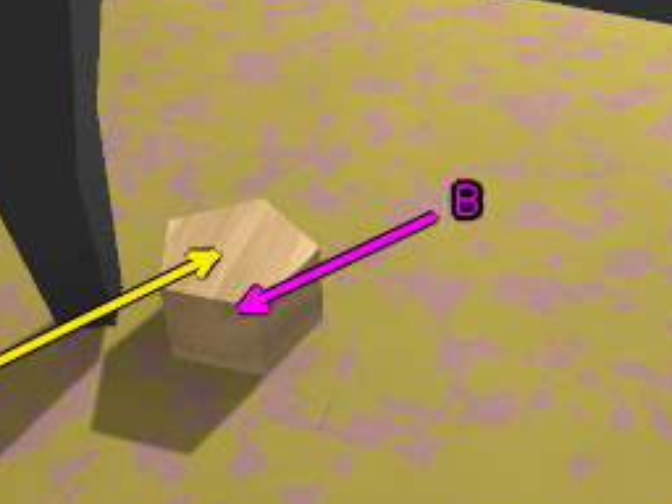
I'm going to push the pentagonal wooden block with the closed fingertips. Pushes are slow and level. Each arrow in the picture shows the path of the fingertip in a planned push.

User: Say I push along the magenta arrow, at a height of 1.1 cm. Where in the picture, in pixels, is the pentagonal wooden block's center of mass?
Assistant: (238, 286)

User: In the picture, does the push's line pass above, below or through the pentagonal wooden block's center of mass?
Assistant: Below it

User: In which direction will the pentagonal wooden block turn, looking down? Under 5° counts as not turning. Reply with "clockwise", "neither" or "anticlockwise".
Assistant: clockwise
